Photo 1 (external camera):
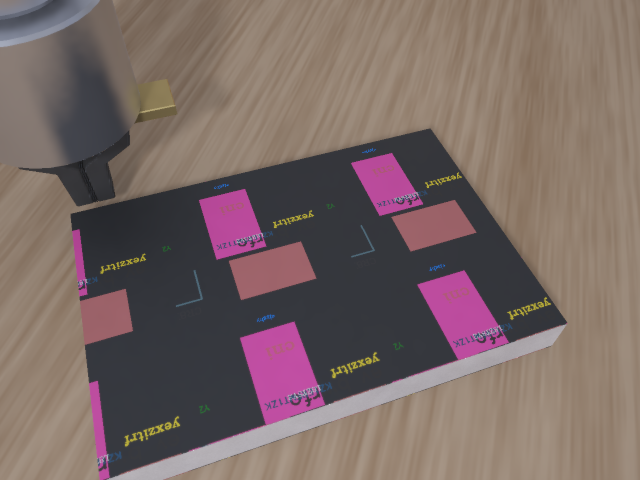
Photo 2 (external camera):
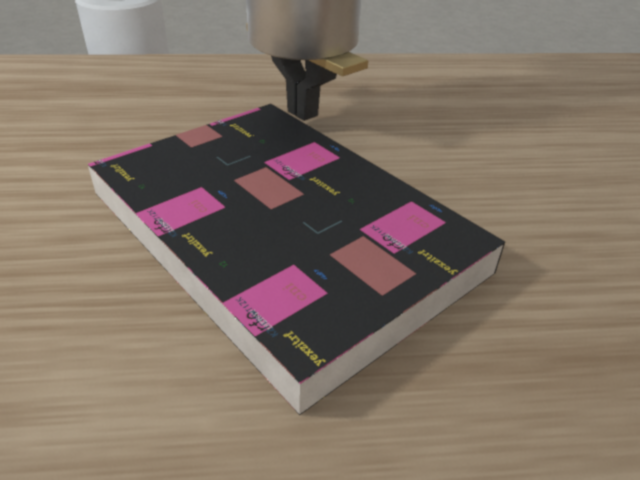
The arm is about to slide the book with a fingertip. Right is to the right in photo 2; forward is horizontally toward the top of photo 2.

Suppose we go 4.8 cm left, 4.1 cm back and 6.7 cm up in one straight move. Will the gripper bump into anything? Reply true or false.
false
